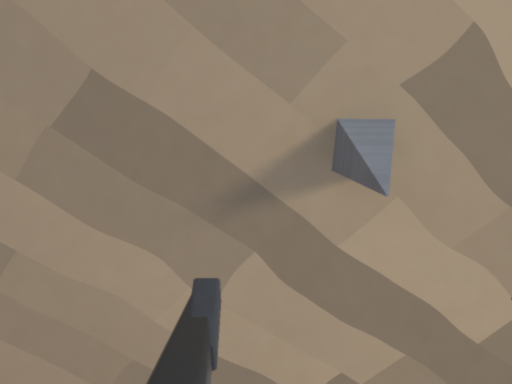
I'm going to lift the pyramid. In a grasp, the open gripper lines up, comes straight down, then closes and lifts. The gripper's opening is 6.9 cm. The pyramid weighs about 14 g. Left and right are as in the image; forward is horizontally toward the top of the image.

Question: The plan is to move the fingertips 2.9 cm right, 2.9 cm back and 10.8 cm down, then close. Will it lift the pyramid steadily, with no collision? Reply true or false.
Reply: true

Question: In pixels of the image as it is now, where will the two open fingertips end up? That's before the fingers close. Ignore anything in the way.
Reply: (297, 174) and (444, 173)

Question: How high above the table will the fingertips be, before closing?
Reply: 3.0 cm

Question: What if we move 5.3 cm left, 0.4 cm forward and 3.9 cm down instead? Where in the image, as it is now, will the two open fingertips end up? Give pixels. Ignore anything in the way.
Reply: (50, 192) and (279, 190)

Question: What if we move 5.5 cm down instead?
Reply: (228, 176) and (434, 175)

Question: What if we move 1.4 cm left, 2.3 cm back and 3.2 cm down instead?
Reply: (183, 274) and (400, 272)
